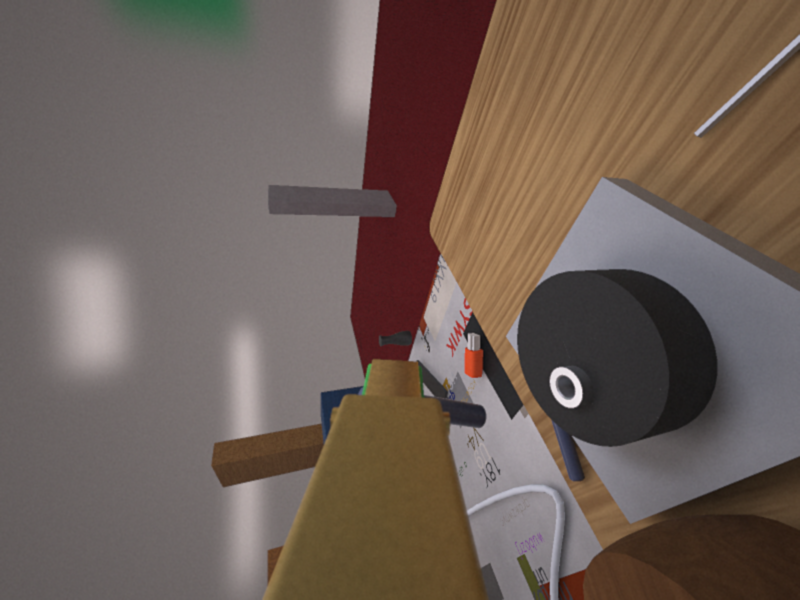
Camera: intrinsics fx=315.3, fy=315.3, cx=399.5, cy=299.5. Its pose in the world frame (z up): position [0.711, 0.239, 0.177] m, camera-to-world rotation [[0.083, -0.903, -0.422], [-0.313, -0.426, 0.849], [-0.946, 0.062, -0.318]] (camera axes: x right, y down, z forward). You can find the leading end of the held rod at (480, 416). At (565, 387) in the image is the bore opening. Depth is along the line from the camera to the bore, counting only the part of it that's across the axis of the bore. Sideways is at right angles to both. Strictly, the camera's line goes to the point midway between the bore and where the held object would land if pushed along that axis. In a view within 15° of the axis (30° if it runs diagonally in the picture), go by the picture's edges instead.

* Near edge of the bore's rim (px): (573, 385)
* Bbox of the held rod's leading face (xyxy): [475, 408, 486, 425]
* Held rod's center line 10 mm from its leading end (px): (462, 413)
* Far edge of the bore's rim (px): (557, 389)
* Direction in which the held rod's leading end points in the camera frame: [0.87, 0.27, 0.41]
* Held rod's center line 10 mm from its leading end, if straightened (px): (460, 420)
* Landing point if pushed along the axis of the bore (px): (570, 398)
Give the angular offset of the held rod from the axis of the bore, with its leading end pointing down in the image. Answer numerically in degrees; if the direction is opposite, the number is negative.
+14.9
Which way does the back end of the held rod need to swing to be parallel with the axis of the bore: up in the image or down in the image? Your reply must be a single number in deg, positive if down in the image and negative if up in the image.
+14.9
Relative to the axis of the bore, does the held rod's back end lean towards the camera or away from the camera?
Towards
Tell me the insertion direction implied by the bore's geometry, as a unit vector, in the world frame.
[0.00, 0.00, -1.00]
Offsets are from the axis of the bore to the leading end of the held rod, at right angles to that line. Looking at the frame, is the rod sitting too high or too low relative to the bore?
Too low
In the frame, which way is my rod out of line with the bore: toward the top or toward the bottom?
bottom
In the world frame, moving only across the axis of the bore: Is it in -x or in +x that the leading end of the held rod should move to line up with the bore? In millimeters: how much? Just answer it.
+x, 3.0 mm
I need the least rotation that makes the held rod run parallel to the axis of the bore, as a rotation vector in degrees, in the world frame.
[2, -20, 0]
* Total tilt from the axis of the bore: 20.4°
